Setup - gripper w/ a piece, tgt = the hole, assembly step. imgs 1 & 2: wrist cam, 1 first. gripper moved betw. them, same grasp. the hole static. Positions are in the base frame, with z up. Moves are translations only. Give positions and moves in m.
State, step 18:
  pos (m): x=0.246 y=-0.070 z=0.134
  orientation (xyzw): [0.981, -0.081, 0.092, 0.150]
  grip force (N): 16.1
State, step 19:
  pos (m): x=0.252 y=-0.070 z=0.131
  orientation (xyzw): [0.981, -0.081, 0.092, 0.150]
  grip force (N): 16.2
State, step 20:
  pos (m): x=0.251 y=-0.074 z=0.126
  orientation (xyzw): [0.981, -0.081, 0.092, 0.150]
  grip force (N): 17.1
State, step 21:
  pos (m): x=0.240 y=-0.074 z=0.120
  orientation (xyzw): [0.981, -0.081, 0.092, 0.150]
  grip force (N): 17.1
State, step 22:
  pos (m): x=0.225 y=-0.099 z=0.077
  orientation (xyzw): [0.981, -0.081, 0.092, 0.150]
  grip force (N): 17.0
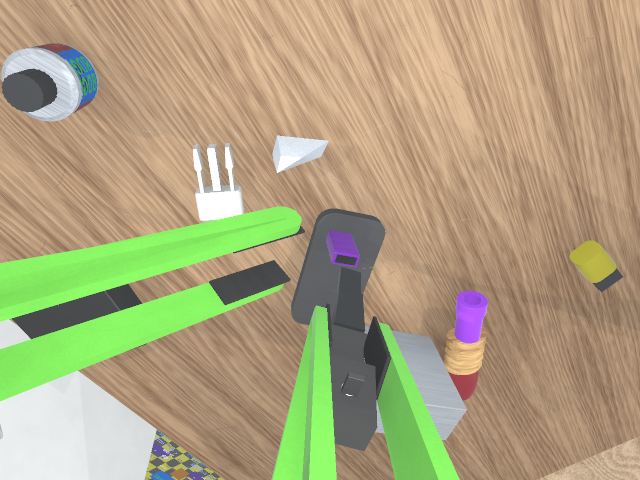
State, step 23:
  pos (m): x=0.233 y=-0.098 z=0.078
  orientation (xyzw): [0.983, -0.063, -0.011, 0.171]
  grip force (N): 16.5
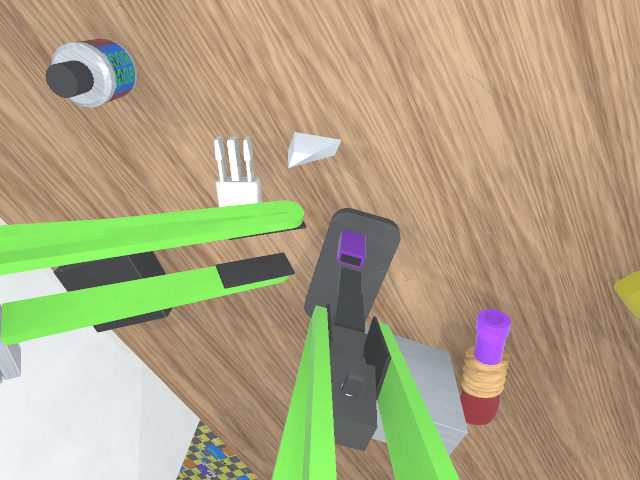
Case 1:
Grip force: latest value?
16.5 N

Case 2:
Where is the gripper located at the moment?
x=0.233 y=-0.098 z=0.078

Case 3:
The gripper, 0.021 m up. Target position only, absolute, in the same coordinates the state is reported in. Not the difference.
x=0.233 y=-0.098 z=0.099

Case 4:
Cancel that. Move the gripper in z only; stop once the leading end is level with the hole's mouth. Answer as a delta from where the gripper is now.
x=0.000 y=0.000 z=-0.011
